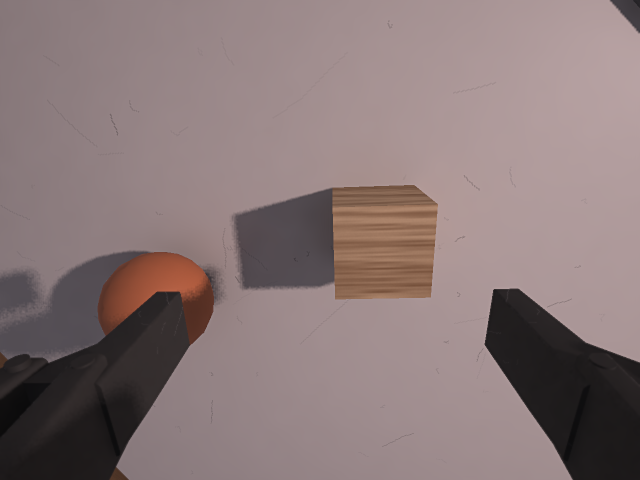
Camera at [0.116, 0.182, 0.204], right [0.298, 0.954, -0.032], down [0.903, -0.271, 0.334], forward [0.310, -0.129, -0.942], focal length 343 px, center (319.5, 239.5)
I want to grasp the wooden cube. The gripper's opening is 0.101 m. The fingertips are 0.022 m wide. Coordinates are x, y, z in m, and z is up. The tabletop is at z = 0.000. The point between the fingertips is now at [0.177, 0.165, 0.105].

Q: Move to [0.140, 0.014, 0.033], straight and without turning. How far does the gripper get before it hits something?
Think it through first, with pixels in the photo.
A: Path of the gripper's tip: [334, 319] to [53, 258]
Height above the table: 0.105 m to 0.033 m
After 0.149 m, a finger hits the ball at [174, 280].
Answer: About 0.149 m
